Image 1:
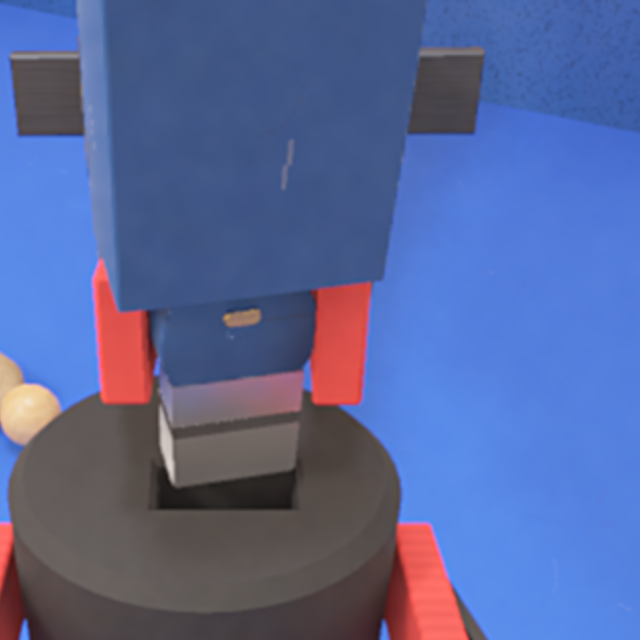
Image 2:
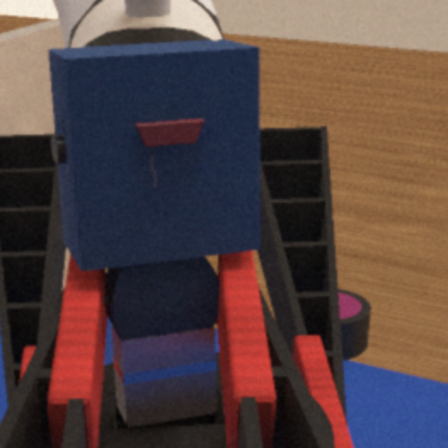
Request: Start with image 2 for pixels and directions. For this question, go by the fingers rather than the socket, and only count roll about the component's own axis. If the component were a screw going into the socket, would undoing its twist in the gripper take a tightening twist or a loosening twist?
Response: It would take a tightening twist of 15 degrees.

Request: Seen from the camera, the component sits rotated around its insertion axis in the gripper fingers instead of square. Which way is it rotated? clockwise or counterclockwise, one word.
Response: counterclockwise

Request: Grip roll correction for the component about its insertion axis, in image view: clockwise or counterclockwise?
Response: clockwise

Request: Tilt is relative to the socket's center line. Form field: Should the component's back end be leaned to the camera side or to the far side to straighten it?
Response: The back end should be leaned 7° to the camera side.

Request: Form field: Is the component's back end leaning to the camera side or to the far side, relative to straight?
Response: The back end leans 7° to the far side.

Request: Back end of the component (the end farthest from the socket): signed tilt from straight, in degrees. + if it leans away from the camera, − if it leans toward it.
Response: 7°

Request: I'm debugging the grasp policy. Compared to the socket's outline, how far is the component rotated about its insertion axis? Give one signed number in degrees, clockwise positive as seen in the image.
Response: -13°

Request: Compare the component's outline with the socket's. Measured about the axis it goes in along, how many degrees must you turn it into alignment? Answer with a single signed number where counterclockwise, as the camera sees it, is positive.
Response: -13 degrees

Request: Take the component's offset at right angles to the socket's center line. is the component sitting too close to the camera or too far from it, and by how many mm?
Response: too close to the camera, 2.7 mm

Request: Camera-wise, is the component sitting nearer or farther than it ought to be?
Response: nearer
